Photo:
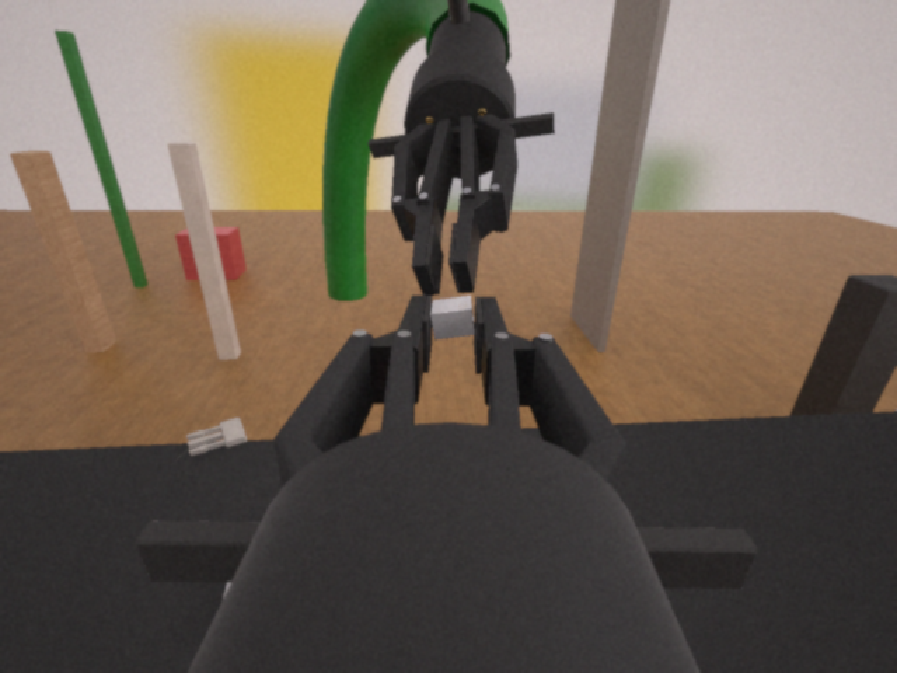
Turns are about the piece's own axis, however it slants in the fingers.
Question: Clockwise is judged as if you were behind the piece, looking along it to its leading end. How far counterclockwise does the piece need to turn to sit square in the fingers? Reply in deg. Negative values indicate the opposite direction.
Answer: -9
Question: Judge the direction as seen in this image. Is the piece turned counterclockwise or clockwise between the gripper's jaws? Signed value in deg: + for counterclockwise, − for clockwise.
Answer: 9
